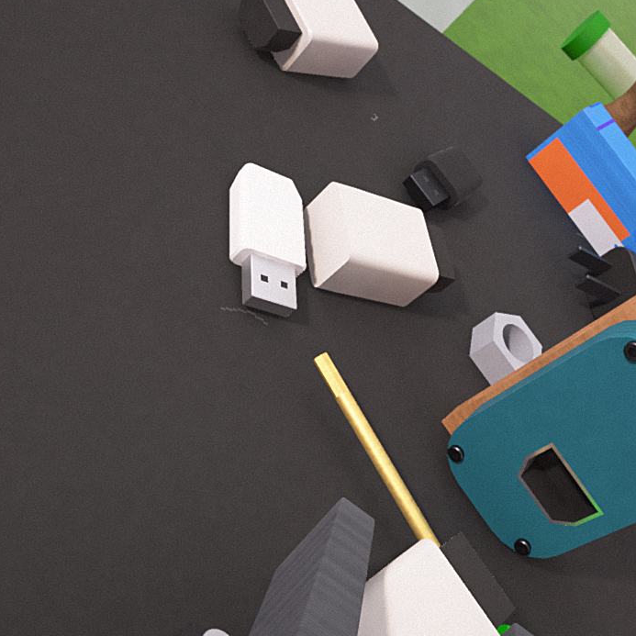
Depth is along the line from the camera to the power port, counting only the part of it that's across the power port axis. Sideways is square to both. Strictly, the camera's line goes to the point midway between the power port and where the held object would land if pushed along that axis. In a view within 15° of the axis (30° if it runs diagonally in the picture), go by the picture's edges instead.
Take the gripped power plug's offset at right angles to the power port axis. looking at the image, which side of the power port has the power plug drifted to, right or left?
left
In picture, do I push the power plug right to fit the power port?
Yes
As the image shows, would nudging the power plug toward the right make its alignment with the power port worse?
No
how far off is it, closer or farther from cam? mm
farther, 2.3 mm
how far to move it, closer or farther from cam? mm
closer, 2.3 mm
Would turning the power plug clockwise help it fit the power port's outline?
Yes.
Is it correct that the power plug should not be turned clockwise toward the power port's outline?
No
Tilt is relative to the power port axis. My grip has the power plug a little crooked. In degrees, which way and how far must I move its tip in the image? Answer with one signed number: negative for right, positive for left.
7.7°
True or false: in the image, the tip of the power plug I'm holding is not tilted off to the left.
True
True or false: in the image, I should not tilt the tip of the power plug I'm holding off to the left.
False
